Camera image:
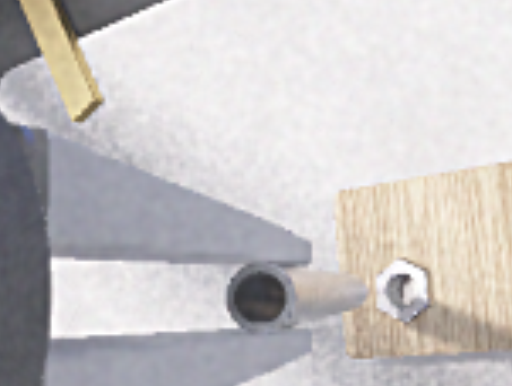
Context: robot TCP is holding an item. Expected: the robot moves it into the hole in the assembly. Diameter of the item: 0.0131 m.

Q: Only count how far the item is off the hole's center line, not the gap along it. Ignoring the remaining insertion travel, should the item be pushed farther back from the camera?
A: No.
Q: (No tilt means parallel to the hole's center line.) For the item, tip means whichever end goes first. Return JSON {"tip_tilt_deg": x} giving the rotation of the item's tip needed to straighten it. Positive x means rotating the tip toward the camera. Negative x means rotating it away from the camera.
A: {"tip_tilt_deg": 25}
